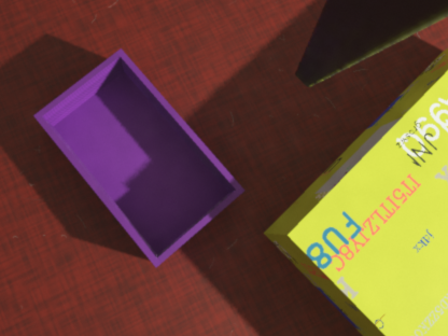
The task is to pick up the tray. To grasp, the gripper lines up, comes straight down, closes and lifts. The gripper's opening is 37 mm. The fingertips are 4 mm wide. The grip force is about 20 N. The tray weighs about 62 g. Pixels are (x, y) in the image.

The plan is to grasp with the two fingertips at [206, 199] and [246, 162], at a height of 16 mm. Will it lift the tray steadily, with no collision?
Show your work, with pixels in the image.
Way in: clear.
The fingers overlap it by 15 mm from their tips.
Width at the pads: 3 mm
Once gripped, the pads press on it head-on.
Weight: about 62 g
Center of mass: [139, 157], 61 mm horizontally from the middle of where it's gripped
The pads can hold that.
Answer: Yes.
